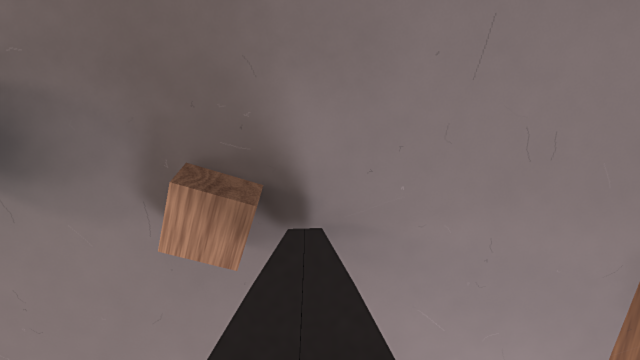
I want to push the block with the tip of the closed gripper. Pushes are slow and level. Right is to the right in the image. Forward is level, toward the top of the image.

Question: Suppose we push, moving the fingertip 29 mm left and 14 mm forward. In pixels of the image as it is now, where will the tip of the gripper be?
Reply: (236, 212)

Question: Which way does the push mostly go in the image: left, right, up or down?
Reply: left

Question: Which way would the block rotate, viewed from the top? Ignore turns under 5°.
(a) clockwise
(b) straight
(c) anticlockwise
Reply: c

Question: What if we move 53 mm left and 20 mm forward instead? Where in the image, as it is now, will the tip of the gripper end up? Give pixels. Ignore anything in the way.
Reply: (173, 201)

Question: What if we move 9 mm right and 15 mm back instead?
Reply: (325, 266)
